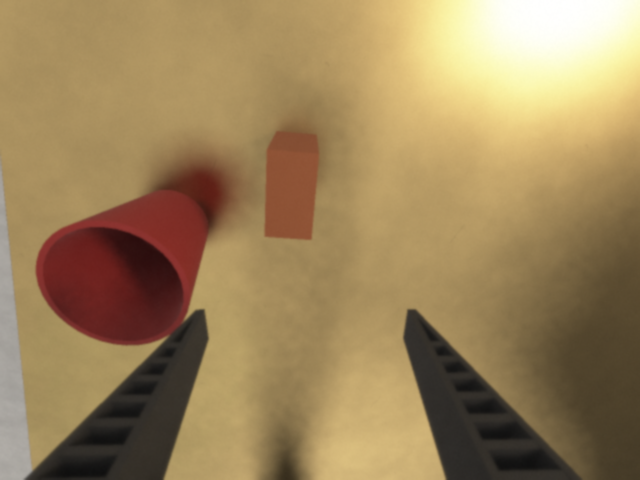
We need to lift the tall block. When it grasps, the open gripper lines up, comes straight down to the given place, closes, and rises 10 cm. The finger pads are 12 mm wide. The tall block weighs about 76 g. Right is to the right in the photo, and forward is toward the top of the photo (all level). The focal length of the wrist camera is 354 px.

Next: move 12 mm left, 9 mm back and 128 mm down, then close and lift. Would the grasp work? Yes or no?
Yes

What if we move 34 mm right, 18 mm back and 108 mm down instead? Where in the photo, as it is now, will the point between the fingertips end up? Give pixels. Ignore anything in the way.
[363, 234]

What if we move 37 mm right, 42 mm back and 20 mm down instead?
[395, 370]
